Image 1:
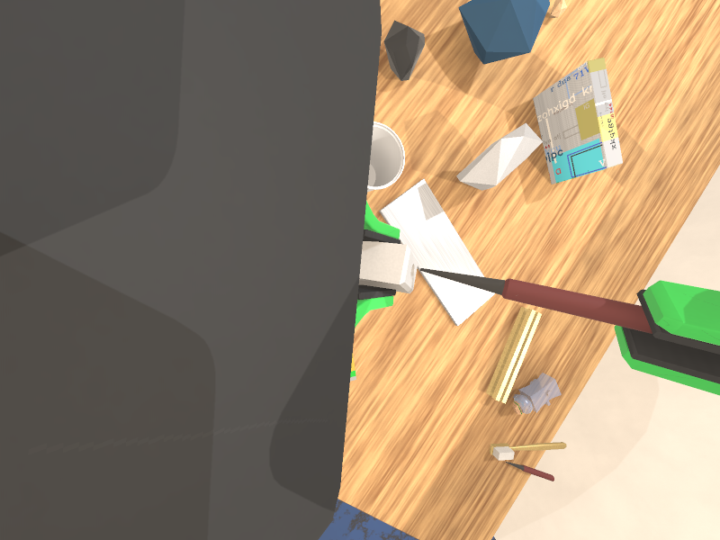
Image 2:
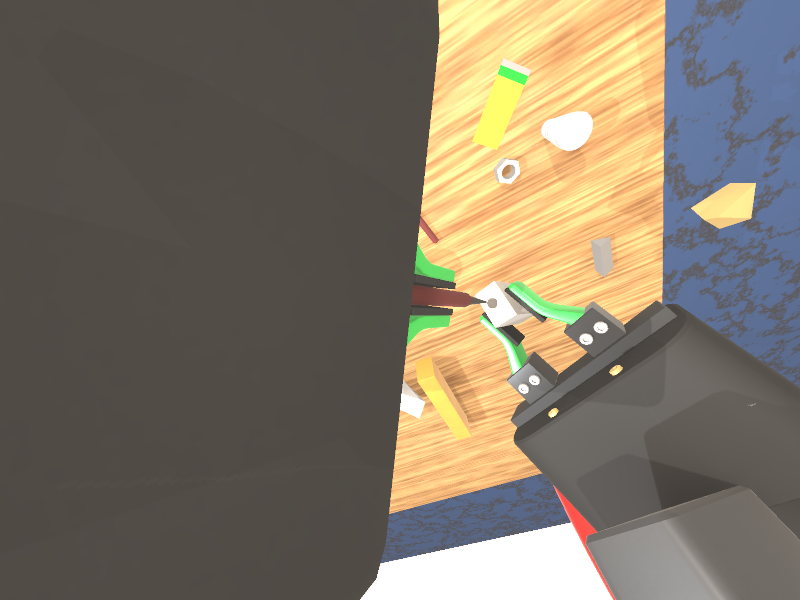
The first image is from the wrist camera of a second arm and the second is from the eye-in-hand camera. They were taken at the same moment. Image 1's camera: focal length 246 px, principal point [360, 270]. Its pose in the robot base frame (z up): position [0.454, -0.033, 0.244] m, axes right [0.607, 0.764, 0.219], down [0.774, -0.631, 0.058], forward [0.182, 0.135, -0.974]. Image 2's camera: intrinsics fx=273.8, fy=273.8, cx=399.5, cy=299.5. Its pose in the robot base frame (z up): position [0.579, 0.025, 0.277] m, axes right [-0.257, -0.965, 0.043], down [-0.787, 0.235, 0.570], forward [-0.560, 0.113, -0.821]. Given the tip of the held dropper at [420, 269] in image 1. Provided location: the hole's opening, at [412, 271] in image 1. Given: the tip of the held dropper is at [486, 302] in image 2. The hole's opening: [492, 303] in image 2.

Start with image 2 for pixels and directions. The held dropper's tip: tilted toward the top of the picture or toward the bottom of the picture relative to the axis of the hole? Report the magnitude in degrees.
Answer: Down, 2 degrees
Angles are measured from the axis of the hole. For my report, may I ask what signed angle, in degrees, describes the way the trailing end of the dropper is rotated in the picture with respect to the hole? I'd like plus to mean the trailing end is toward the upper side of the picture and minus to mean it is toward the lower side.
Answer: +2°
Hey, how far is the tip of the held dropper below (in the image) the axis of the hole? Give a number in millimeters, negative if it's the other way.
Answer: -0.6
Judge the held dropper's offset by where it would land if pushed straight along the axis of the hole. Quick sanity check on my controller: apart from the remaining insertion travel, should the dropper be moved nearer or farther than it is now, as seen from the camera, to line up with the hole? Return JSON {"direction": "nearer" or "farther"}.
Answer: {"direction": "nearer"}
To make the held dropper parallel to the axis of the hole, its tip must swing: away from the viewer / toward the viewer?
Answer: Toward
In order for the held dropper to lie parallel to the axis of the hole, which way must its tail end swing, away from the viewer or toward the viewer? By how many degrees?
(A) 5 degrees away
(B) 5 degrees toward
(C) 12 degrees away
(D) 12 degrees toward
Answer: A
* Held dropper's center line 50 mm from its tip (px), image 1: [592, 307]
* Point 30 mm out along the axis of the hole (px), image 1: [505, 284]
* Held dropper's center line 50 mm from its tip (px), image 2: [440, 297]
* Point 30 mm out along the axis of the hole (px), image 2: [464, 303]
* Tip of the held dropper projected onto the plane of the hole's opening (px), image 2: [488, 302]
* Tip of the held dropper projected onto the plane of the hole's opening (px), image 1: [414, 268]
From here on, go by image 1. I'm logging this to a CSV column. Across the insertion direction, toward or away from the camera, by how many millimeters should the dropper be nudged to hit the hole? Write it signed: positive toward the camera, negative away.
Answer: 2.1
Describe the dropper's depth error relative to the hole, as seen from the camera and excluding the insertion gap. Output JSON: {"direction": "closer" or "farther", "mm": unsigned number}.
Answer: {"direction": "farther", "mm": 2.1}
